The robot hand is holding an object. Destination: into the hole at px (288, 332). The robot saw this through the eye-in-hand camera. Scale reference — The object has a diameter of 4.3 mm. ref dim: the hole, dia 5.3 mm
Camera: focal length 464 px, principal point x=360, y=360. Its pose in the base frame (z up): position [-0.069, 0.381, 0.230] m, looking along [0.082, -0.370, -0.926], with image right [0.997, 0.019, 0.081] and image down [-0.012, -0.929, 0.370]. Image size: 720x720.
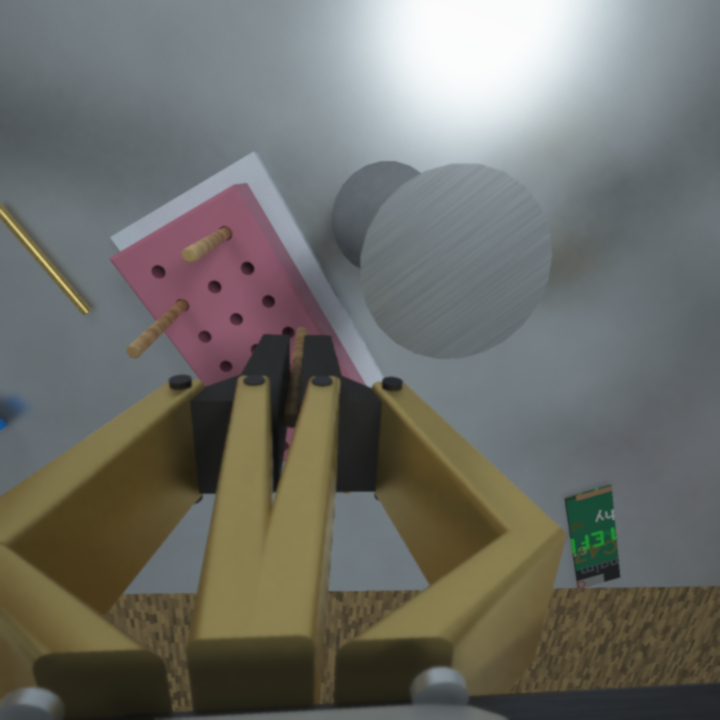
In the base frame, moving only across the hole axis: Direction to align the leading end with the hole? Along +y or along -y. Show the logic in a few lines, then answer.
Move right ≈ -5.3 mm, along [0.98, -0.18, 0.00]
Move farther from the camera ≈ 5.1 mm, along [-0.18, -0.98, 0.00]
y: -5.3 × -0.18 + 5.1 × -0.98 = -4.0 mm
Answer: -y
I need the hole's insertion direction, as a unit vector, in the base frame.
[0.00, 0.00, -1.00]
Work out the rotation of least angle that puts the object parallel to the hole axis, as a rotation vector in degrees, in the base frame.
[0, 0, 0]
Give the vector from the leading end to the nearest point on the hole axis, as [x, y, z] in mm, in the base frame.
[-6.1, -4.1, 0.0]
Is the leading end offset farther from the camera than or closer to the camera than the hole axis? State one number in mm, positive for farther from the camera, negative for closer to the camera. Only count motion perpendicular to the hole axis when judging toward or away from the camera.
-5.1
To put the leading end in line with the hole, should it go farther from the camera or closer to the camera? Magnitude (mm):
Farther, 5.1 mm
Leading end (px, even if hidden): x=302, y=331
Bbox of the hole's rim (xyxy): [281, 326, 294, 338]
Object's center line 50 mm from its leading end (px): x=295, y=386
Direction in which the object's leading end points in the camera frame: [-0.08, -0.37, 0.93]
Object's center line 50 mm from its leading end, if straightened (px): x=295, y=386
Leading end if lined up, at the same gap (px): x=286, y=342
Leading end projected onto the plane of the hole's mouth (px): x=303, y=322
